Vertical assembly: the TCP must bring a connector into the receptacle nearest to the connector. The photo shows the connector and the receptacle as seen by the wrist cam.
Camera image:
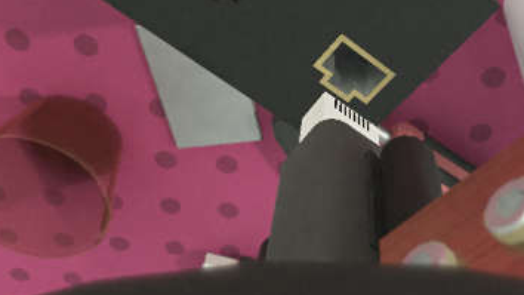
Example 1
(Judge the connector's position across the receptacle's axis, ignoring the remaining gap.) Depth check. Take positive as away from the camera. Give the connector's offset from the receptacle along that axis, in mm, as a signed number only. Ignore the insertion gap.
-1.7
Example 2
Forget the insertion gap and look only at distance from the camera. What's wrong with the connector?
Too close to the camera.
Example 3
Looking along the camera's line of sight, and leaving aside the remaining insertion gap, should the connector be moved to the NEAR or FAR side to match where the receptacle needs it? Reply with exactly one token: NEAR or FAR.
FAR
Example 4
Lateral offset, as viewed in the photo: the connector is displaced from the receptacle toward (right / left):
Left
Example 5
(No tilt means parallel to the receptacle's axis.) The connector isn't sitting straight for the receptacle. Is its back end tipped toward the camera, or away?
Toward
